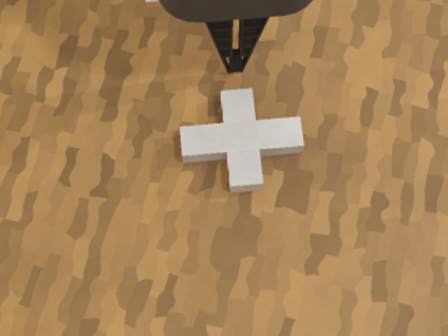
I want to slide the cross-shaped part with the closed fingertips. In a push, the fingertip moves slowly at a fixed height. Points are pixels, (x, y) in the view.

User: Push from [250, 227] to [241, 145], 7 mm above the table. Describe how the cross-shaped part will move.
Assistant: It slides along with almost no turn.

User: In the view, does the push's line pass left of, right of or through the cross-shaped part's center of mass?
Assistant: Through it

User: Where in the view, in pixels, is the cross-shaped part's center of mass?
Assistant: [241, 139]
